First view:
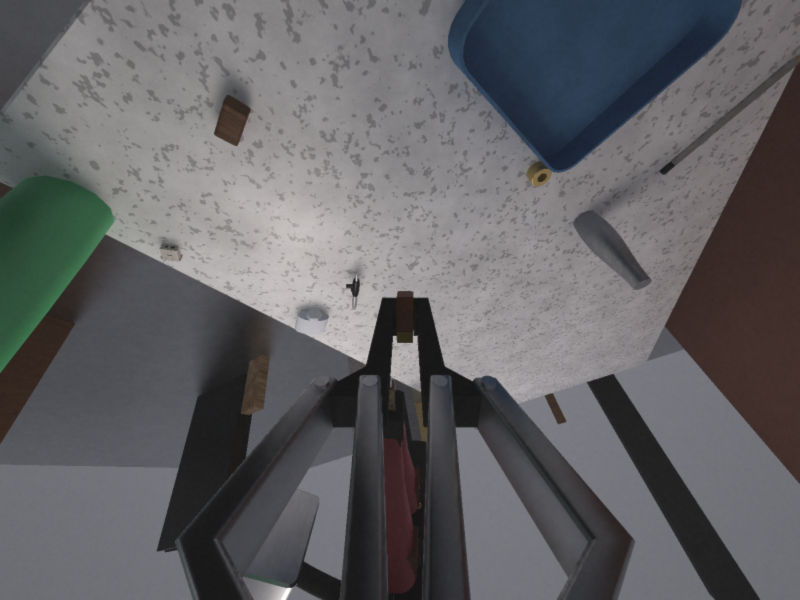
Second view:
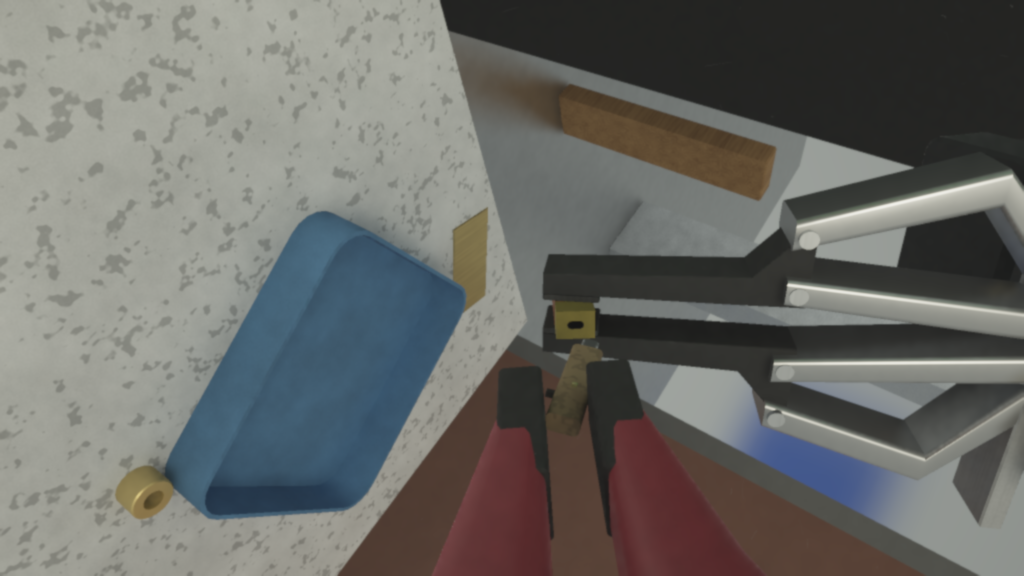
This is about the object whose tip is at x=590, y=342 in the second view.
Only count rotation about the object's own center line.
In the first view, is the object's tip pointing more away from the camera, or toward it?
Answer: toward

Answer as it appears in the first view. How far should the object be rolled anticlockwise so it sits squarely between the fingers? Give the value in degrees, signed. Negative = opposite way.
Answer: -12

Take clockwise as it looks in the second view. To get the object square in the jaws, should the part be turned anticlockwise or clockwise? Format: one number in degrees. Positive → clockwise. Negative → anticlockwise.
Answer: -12
